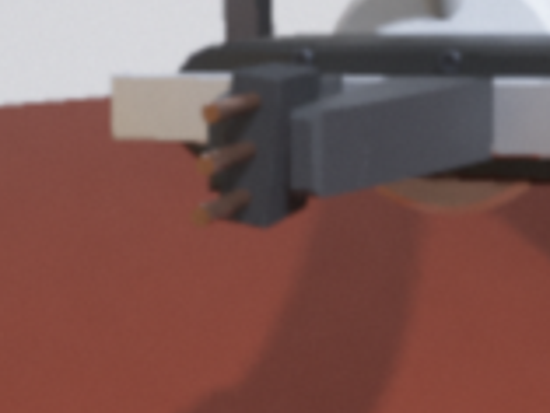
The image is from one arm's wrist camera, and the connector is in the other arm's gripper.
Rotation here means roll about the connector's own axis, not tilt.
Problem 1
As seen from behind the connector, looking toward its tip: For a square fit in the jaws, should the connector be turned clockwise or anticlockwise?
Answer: clockwise
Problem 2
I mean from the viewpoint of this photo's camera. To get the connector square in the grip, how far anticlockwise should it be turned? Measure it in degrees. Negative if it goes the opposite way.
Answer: 7.5
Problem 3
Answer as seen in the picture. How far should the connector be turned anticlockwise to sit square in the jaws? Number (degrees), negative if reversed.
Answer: 7.5
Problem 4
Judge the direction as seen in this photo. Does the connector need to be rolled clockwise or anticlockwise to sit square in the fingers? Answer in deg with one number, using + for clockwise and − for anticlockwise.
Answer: -7.5
